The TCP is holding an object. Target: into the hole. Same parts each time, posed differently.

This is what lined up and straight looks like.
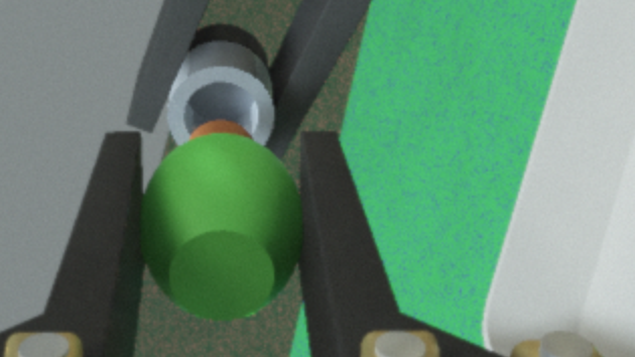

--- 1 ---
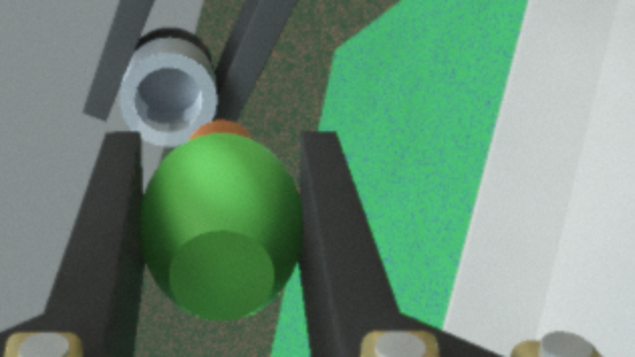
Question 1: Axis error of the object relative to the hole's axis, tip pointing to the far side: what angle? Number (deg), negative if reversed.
-6
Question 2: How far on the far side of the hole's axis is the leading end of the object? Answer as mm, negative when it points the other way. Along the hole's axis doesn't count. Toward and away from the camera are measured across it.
-1.3
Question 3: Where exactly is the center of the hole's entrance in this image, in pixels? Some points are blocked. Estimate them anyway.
(168, 100)
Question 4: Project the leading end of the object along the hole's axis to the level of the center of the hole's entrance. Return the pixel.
(215, 92)
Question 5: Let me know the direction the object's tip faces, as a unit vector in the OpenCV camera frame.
[0.00, -0.38, 0.93]

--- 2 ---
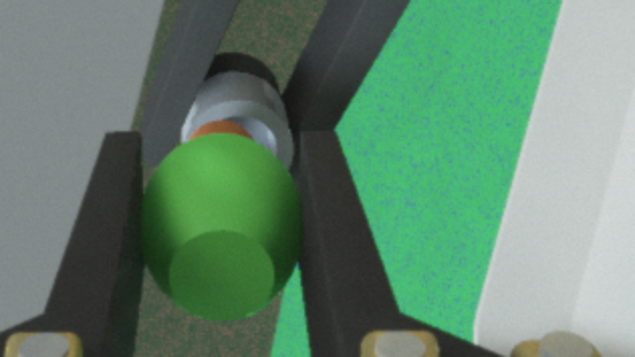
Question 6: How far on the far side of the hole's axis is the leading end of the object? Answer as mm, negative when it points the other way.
-3.0
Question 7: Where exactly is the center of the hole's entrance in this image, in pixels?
(238, 151)
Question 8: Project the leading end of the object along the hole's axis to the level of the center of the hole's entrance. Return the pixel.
(220, 137)
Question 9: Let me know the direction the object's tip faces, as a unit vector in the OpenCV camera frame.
[0.00, -0.38, 0.93]

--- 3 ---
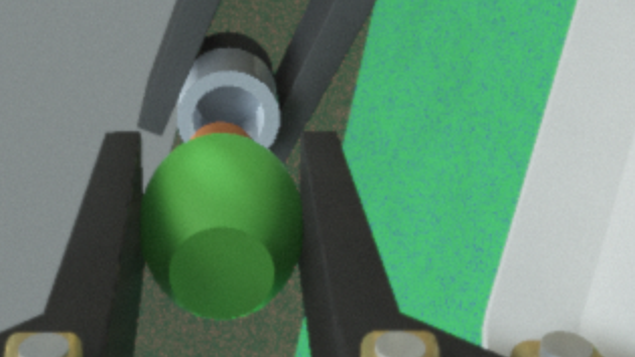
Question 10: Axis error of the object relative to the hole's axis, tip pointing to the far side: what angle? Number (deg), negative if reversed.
0
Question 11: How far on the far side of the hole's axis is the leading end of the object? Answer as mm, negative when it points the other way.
-2.8
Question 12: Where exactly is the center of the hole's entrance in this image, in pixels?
(228, 119)
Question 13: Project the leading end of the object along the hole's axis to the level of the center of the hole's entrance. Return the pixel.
(220, 104)
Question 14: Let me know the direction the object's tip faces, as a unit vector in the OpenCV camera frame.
[0.00, -0.36, 0.93]

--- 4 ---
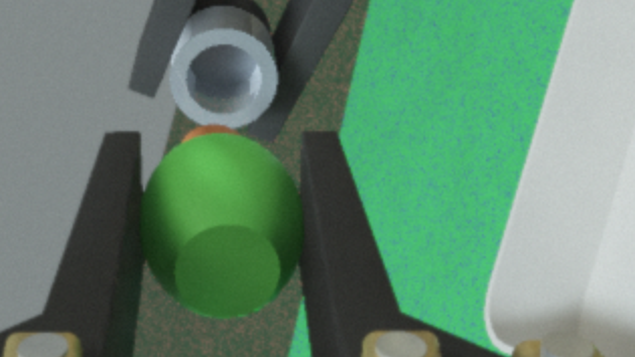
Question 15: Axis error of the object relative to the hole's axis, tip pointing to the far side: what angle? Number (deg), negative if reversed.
2
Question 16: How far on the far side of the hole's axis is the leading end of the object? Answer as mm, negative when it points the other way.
7.1
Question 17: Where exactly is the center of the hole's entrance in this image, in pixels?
(223, 79)
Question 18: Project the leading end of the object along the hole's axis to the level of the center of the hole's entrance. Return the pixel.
(212, 118)
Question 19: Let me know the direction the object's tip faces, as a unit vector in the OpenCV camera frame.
[-0.05, -0.34, 0.94]

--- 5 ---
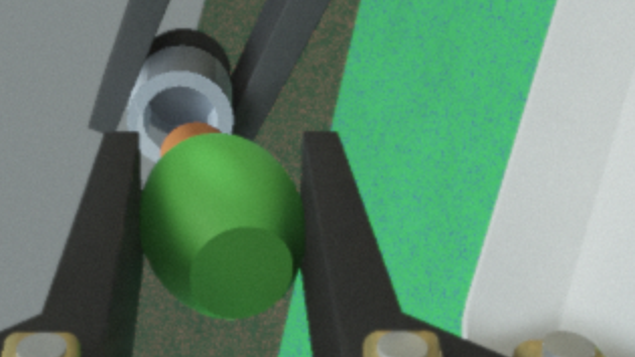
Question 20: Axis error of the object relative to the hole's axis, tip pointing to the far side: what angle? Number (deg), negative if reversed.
2
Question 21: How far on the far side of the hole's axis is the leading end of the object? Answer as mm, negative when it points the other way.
-1.3
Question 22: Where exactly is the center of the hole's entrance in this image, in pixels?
(179, 120)
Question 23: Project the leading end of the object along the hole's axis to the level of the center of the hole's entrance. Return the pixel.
(193, 114)
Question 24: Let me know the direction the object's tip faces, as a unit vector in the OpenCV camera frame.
[-0.18, -0.36, 0.92]

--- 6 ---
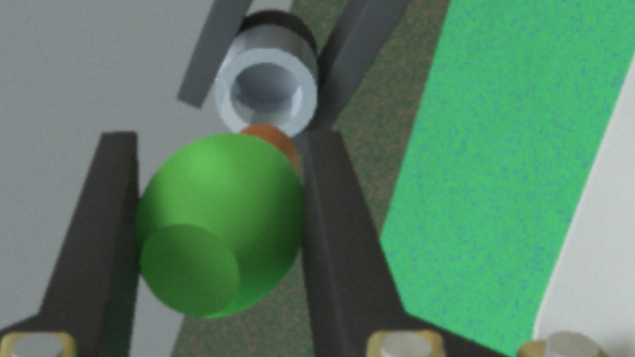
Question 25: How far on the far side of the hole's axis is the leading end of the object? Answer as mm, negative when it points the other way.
0.5
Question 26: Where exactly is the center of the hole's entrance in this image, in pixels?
(265, 96)
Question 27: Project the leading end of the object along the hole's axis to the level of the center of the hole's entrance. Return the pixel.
(274, 99)
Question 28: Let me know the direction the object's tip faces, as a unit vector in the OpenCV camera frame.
[0.30, -0.34, 0.89]

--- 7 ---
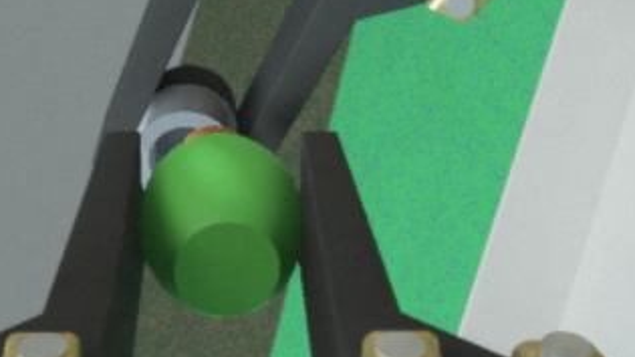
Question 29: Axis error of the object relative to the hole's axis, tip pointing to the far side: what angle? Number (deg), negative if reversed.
3
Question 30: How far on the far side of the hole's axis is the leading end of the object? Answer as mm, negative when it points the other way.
-6.5
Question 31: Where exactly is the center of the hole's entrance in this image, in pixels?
(185, 160)
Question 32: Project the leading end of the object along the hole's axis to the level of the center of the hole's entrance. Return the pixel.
(213, 127)
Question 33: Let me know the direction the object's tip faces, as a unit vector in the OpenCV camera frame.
[-0.05, -0.33, 0.94]
